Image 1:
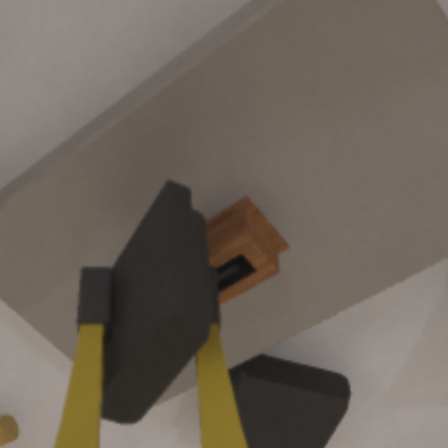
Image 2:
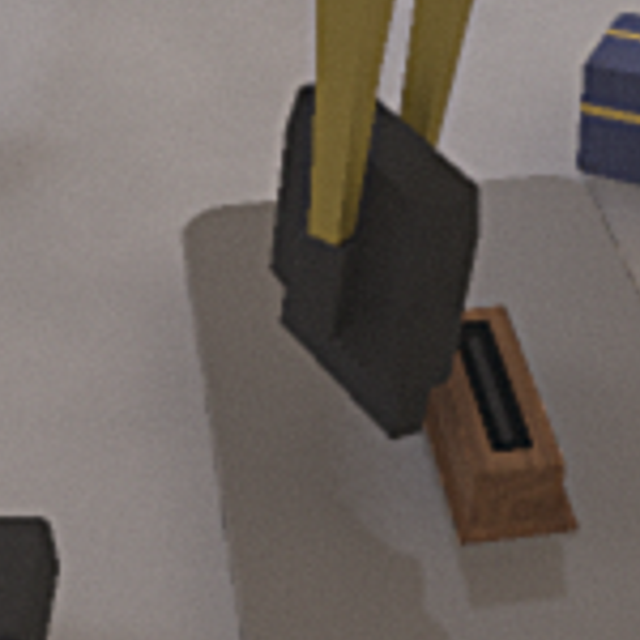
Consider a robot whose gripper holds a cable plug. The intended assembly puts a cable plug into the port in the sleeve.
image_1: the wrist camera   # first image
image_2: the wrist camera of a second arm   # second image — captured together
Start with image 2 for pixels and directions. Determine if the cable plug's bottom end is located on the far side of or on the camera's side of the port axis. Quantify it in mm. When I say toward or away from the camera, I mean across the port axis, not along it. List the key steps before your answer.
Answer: Image 2: leading end at (348, 376), port at (490, 383)
Image 1: leading end at (146, 234), port at (194, 294)
Let g be the gap along the axis, d the offset away from image 2's camera, and s the offset to the right in image 2
s ≈ -20.3 mm
In image 2 it looks 0.3 mm out along the axis: 0.79 g + 0.61 d + 0.03 s = 0.3
In image 1 it looks -12.1 mm out along the axis: 0.63 g - 0.39 d + 0.67 s = -12.1
Solving: g = 1.8 mm, d = -0.9 mm
Answer: 0.9 mm to the camera's side
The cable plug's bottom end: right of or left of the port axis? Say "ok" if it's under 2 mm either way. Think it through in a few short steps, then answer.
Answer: Leading end at (348, 376), port at (490, 383)
Gap along the axis ≈ 1.9 mm
Pushed straight in, it lands at (349, 386)
Its miss has a component of 141.0 px left
Scale that way ≈ 6.96 px/mm
Offset = 141.0 / 6.96 = 20.3 mm
Answer: Left
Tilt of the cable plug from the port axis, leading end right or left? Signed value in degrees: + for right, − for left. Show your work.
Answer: Leading end at (348, 376)
30 mm back along its center line: (377, 192)
If it were straight, that would be at (342, 193)
The difference has a component of 34.6 px right
At about 7.64 px/mm, that's 34.6 / 7.64 = 4.5 mm
Its rear end leans asin(4.5 / 30) = 9° that way, so its leading end points left
Answer: -9
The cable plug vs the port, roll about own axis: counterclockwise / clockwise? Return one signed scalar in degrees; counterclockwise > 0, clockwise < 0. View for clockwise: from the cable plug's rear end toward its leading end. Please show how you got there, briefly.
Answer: Across its leading end, its midline runs from (333, 380) to (364, 371)
Matched to the port, that would run from (330, 375) to (367, 376)
So it's rolled about 24° counterclockwise
Answer: 24
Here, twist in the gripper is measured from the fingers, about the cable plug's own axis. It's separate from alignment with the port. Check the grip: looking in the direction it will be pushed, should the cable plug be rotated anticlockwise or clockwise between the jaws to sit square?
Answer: It should be rotated anticlockwise between the jaws.
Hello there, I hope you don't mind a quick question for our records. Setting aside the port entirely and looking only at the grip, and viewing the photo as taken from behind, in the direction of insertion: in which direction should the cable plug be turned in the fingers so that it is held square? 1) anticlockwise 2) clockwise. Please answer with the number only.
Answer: 1
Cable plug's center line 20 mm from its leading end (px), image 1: (147, 302)
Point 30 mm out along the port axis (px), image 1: (187, 389)
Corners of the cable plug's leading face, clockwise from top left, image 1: (167, 178), (191, 187), (127, 283), (106, 275)
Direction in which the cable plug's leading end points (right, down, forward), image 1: [-0.02, -0.71, 0.70]
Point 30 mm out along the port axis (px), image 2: (497, 202)
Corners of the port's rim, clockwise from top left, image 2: (448, 322), (488, 318), (535, 448), (492, 453)
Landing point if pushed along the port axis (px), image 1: (147, 229)
